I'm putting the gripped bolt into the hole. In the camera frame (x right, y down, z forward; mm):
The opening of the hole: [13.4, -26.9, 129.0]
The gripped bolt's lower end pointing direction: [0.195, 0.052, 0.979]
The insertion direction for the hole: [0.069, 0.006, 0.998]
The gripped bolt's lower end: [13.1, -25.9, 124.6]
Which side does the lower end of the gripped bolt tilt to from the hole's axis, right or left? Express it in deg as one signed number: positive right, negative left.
7.3
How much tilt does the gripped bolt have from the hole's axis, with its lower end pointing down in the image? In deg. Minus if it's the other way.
2.7
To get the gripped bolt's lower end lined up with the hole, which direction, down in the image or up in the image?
Up
